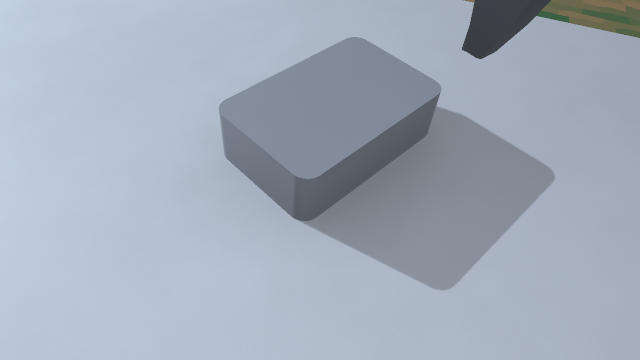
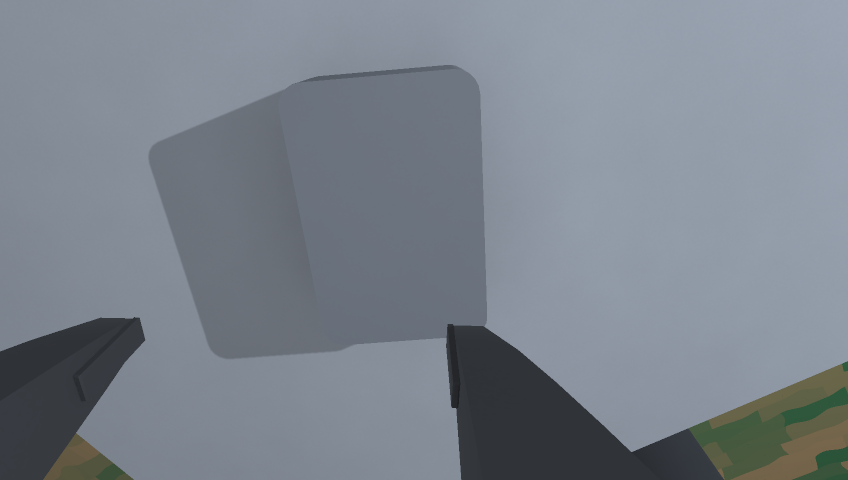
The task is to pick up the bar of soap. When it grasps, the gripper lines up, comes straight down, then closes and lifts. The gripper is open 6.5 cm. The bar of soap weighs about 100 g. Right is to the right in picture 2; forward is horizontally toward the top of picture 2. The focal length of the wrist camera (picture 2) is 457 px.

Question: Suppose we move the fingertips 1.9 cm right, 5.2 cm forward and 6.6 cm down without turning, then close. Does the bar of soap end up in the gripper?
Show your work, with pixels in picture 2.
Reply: Open fingertips: [284, 56] and [499, 63]
Their height above the table: 1.1 cm
Way in: clear.
The fingers overlap it by 1.5 cm from their tips.
They only catch its edge, so the first finger pushes it aside.
Answer: No

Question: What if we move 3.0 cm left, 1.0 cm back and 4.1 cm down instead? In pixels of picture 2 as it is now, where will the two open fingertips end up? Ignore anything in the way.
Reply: [126, 279] and [340, 284]

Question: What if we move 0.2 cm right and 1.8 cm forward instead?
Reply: [132, 251] and [459, 259]

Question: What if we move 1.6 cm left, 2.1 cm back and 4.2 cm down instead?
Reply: [183, 307] and [389, 312]
